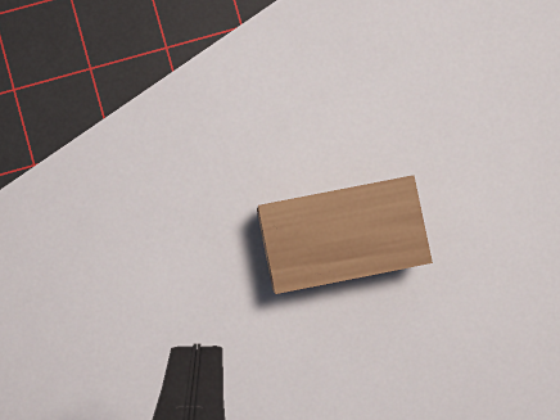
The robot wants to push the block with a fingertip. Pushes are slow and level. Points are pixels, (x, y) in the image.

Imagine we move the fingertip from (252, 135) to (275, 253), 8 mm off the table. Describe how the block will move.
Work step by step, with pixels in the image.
In the image, it goes mostly down.
The center of mass is at (340, 234).
The push's line passes left of the center of mass.
Pushing down, left of the center of mass, turns it counterclockwise.
Answer: It slides, and turns counterclockwise by about 40° (seen from above).
